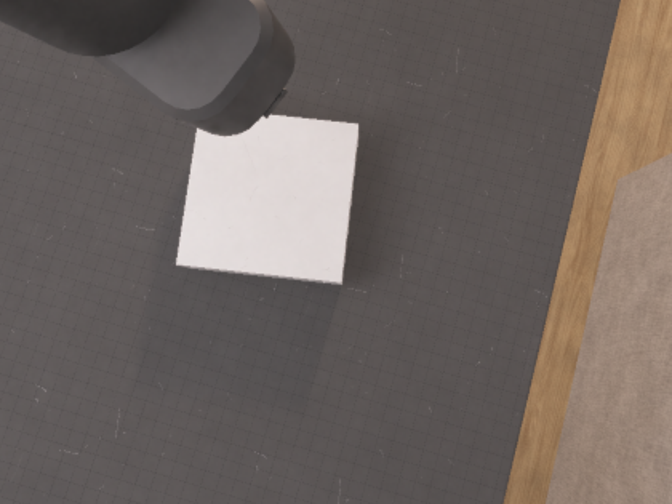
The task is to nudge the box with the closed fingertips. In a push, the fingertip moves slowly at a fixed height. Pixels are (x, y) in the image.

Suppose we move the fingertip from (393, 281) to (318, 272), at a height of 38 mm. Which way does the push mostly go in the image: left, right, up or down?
left

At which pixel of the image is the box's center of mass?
(272, 197)

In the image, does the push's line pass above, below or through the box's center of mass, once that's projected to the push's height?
Below it

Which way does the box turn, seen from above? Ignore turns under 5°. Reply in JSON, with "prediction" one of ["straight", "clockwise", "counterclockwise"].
{"prediction": "clockwise"}
